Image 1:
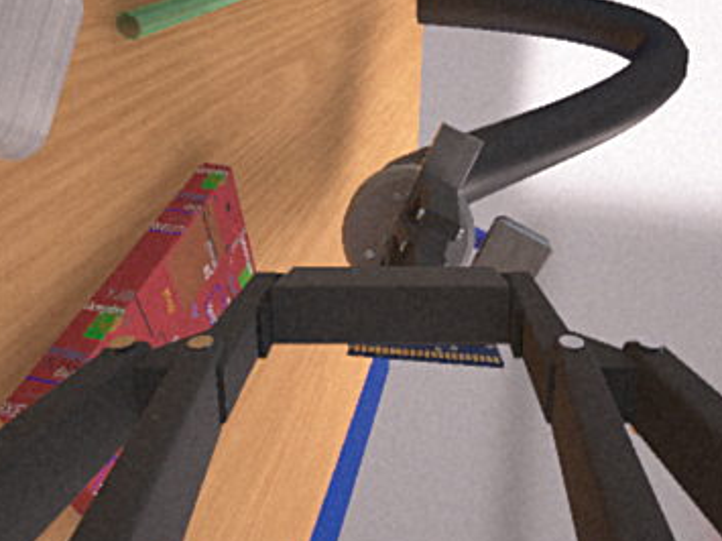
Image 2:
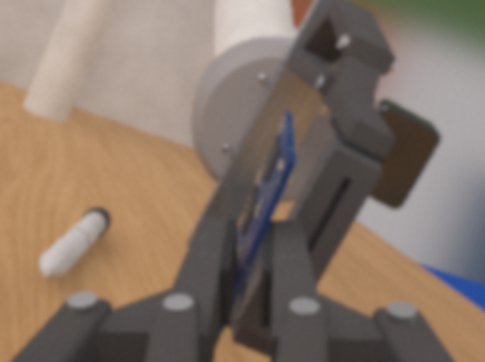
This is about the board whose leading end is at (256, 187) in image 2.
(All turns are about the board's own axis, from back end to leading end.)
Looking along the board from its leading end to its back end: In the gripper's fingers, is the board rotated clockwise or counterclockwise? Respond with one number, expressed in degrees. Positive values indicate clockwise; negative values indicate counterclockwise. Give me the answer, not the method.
-21

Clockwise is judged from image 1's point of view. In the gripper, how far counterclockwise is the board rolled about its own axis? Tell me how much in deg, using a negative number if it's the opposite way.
21

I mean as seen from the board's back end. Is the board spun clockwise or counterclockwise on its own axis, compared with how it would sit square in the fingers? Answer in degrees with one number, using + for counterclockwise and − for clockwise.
-21
